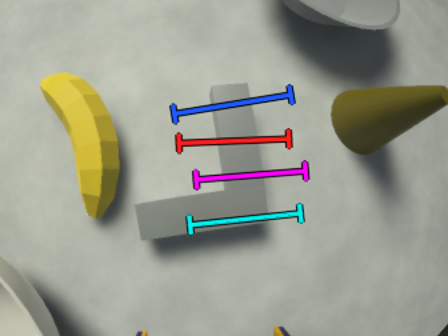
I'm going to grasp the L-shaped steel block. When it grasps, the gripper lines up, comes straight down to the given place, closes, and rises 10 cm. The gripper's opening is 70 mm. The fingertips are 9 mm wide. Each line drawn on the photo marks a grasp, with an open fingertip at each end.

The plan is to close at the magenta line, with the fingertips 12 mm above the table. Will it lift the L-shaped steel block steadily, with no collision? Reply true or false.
true
